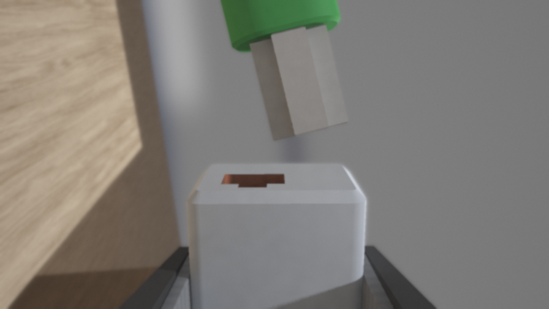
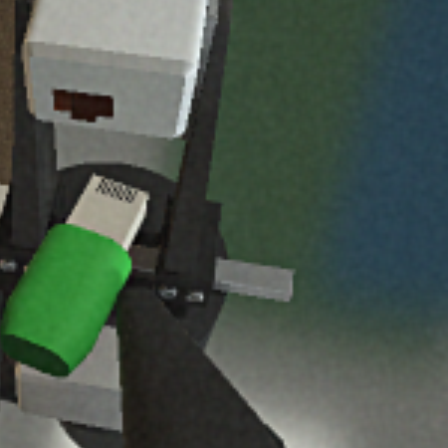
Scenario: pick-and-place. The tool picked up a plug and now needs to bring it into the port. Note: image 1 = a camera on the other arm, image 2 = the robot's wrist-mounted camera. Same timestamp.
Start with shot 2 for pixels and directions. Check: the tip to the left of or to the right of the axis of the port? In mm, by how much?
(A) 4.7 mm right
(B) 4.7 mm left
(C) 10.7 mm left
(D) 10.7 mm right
D

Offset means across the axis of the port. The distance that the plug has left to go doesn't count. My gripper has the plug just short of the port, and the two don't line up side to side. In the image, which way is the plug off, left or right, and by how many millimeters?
Right, 10.7 mm

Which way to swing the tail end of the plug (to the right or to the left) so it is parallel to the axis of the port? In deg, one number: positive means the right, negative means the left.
+14.3

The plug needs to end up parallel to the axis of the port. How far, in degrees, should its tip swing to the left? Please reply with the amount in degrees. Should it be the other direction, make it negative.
+14.3

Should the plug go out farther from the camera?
No

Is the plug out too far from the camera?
Yes

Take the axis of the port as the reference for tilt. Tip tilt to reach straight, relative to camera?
7.9° toward the camera.
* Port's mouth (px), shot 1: (253, 178)
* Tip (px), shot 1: (309, 131)
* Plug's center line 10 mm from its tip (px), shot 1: (294, 69)
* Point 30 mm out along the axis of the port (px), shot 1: (250, 14)
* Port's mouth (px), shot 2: (83, 103)
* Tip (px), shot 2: (120, 193)
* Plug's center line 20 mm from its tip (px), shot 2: (79, 269)
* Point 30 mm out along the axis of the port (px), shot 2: (52, 239)
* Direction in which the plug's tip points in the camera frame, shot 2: [0.42, -0.74, 0.53]
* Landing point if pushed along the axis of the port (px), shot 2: (128, 147)
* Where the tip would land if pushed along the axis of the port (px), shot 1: (308, 200)
